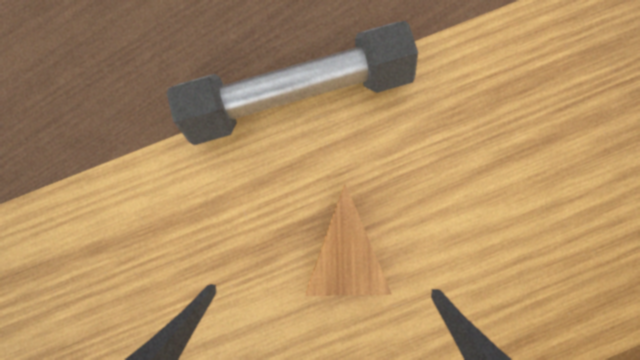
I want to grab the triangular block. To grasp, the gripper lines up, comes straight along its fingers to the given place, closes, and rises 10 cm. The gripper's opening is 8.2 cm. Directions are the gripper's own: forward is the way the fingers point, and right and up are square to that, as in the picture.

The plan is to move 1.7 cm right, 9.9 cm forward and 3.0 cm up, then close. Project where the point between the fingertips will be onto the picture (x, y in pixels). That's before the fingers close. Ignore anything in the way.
(350, 175)

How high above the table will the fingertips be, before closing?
2.2 cm

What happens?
The fingers miss it, and close on air.

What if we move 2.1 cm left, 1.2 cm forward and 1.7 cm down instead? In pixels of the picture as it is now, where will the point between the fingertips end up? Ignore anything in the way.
(274, 311)

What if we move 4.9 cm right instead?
(453, 293)

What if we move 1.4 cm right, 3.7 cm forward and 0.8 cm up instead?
(353, 237)

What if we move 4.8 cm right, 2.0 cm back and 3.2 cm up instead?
(483, 229)
